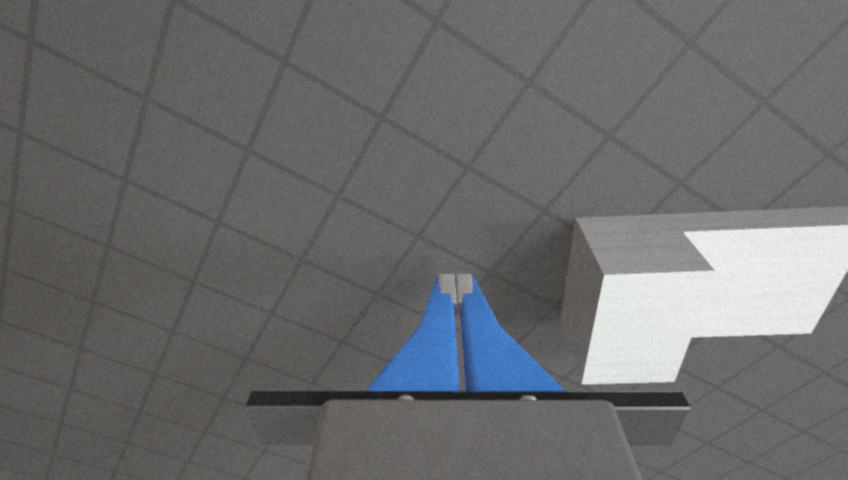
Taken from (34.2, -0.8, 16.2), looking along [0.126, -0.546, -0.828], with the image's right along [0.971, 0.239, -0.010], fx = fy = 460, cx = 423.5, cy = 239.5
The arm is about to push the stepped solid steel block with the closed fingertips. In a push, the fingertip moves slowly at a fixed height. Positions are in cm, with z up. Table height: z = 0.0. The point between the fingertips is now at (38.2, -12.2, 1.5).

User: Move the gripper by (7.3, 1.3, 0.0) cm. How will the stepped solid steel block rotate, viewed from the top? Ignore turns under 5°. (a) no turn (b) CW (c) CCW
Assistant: a

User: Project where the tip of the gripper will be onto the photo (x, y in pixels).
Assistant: (632, 290)

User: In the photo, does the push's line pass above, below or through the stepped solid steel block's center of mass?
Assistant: Through it
